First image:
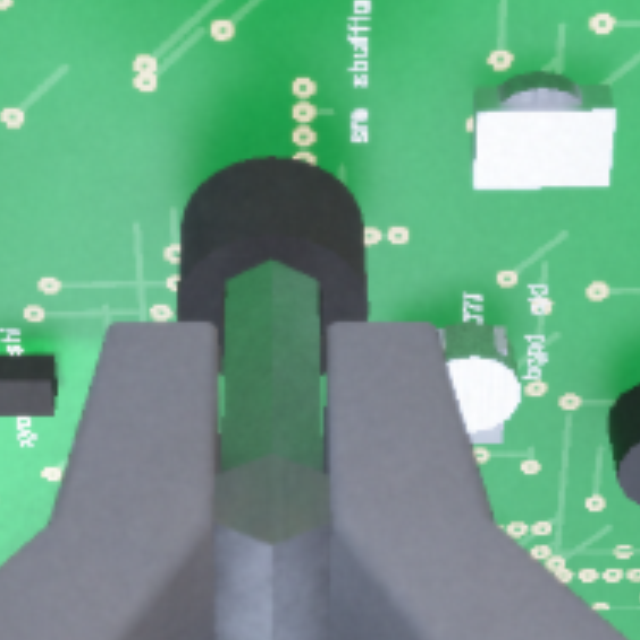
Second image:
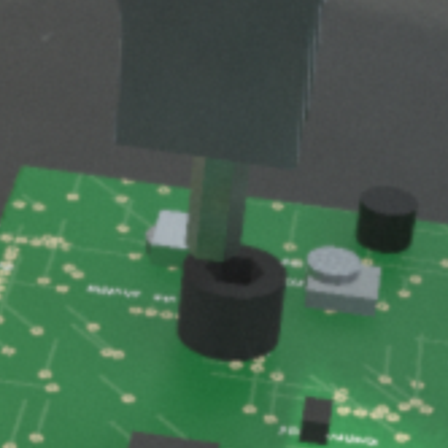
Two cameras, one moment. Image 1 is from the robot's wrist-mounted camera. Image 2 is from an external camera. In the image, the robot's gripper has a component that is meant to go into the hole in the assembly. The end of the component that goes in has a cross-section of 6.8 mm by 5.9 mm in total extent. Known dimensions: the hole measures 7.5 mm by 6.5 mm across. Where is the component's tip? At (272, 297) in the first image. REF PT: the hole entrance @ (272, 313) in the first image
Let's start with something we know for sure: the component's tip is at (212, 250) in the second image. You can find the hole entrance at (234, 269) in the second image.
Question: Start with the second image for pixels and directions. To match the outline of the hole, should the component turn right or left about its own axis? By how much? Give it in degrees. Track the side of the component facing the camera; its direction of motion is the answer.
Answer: 1° right
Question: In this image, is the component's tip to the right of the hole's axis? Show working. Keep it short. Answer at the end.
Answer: Tip at (212, 250), hole at (234, 269)
Gap along the axis ≈ 2.2 mm
Pushed straight in, it lands at (210, 266)
Its miss has a component of 24.5 px left
Scale that way ≈ 8.24 px/mm
Offset = 24.5 / 8.24 = 3.0 mm
Answer: No
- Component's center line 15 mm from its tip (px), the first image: (272, 452)
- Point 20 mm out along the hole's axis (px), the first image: (272, 522)
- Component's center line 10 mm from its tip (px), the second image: (219, 178)
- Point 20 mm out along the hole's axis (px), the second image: (251, 123)
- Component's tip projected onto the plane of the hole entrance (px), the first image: (272, 277)
